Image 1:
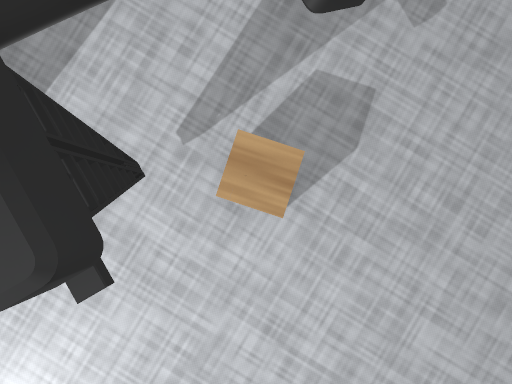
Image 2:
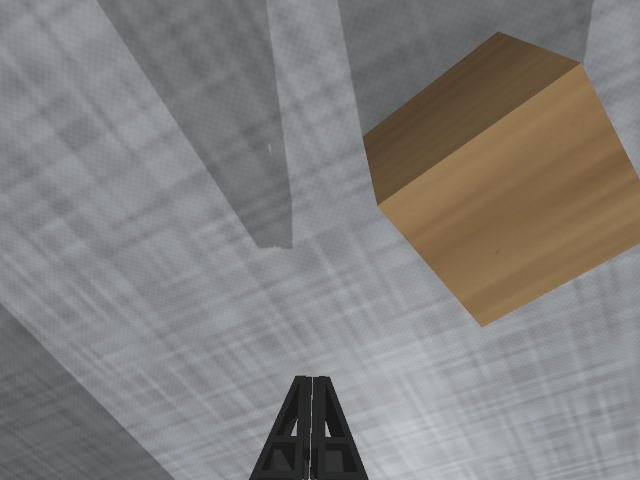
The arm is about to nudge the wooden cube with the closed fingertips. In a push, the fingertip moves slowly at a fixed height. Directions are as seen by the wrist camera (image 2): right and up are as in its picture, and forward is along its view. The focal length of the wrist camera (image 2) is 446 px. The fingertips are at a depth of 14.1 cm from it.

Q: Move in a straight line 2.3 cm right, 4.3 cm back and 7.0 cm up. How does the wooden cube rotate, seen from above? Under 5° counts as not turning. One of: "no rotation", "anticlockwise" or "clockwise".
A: clockwise

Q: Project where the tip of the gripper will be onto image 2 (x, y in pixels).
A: (415, 142)

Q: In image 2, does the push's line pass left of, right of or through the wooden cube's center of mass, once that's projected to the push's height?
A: Left of it

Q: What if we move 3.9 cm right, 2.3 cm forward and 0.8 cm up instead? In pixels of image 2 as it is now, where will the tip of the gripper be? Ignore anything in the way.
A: (417, 348)

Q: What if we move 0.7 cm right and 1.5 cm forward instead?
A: (333, 377)

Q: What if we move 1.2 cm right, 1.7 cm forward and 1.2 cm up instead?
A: (347, 343)

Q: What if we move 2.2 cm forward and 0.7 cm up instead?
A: (313, 354)
